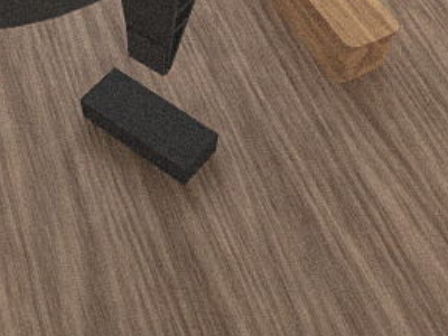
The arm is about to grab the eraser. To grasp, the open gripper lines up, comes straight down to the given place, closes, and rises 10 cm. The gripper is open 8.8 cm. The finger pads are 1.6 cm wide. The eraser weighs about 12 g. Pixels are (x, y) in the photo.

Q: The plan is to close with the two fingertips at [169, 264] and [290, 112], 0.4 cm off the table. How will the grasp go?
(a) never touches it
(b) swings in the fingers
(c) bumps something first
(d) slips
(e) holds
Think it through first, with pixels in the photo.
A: Way in: clear.
Between the pads: nothing. They close 0.8 cm to the side of it.
Answer: a
